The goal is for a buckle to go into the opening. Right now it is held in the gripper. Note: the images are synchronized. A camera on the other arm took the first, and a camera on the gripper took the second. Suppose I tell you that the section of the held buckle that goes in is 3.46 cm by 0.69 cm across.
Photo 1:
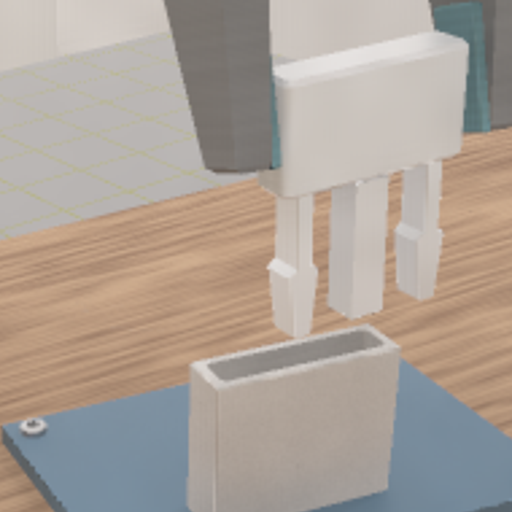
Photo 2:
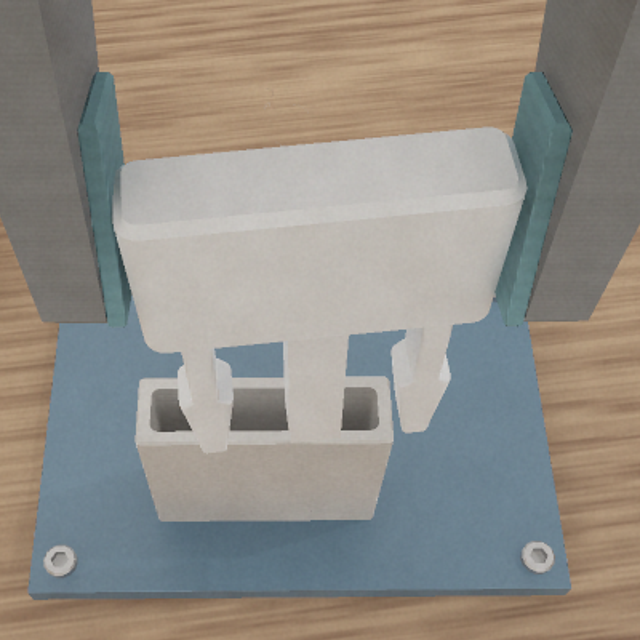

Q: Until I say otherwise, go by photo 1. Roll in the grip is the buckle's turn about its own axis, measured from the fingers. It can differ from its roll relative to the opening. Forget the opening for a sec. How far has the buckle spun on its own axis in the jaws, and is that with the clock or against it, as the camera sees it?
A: 5 degrees against the clock
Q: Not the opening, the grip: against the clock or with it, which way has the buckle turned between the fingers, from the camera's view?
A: against
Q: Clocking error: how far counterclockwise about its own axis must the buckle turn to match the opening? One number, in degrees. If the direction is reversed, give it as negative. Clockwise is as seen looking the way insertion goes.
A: -5
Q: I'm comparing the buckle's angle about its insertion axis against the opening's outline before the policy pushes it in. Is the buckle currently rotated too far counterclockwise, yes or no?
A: Yes.
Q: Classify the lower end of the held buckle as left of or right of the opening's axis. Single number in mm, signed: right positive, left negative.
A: 10.0
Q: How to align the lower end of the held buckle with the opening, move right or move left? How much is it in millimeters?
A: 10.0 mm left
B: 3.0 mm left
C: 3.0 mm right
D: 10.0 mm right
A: A
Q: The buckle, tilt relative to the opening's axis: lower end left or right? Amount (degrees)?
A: Right, 2 deg
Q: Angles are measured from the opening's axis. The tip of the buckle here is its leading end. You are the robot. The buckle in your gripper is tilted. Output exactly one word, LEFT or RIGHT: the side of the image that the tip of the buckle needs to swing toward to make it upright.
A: LEFT
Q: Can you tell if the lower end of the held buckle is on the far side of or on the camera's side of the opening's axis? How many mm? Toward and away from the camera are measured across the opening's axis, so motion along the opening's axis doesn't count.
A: Camera's side, 3.0 mm
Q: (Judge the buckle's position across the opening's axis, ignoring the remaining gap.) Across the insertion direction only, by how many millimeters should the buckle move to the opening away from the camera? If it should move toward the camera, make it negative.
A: +3.0 mm
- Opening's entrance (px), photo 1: [296, 354]
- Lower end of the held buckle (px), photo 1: [354, 310]
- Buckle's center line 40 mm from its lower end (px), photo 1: [363, 97]
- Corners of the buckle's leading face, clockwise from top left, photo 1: [272, 324], [410, 283], [434, 296], [295, 339]
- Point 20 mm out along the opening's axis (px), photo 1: [302, 257]
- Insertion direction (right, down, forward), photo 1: [0.03, 0.88, 0.48]
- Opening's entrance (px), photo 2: [264, 409]
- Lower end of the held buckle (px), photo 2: [312, 420]
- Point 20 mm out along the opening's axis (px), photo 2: [263, 338]
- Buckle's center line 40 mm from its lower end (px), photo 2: [316, 228]
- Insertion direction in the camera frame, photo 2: [0.00, 0.45, 0.89]
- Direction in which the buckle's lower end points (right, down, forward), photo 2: [0.03, 0.47, 0.88]
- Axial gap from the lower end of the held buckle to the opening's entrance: 11.5 mm
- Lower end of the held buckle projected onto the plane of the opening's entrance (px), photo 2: [309, 455]
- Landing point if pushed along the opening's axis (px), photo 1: [350, 365]
